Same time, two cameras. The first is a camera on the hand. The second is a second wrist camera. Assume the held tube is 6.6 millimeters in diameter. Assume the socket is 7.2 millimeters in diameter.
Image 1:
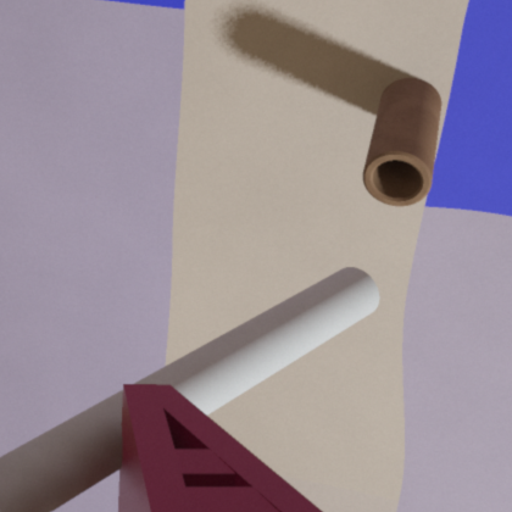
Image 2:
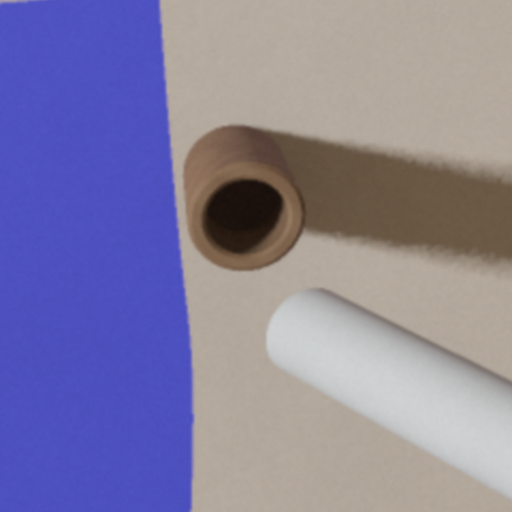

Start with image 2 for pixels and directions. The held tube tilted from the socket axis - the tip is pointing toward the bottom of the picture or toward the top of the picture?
Up
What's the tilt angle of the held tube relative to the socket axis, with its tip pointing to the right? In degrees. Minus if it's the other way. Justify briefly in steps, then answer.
Tip at (306, 330)
20 mm back along its center line: (467, 415)
If it were straight, that would be at (332, 406)
The difference has a component of 140.2 px to the right
At about 15.79 px/mm, that's 140.2 / 15.79 = 8.9 mm
Its tail end leans asin(8.9 / 20) = 26° that way, so its tip points to the left
Final answer: -26
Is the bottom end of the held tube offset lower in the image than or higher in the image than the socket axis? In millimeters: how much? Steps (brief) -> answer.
Tip at (306, 330), socket at (247, 217)
Gap along the axis ≈ 33.3 mm
Pushed straight in, it lands at (277, 243)
Its miss has a component of 27.8 px toward the bottom of the picture
Scale that way ≈ 10.53 px/mm
Offset = 27.8 / 10.53 = 2.6 mm
Final answer: 2.6 mm lower
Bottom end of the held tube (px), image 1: (356, 290)
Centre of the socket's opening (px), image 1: (396, 180)
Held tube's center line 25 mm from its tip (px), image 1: (236, 361)
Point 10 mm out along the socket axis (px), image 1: (390, 214)
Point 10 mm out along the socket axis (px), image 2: (253, 238)
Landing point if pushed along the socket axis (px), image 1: (383, 163)
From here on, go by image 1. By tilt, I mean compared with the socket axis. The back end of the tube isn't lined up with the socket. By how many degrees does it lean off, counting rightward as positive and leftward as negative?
-26°
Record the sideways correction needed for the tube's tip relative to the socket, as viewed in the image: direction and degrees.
Left, 26°
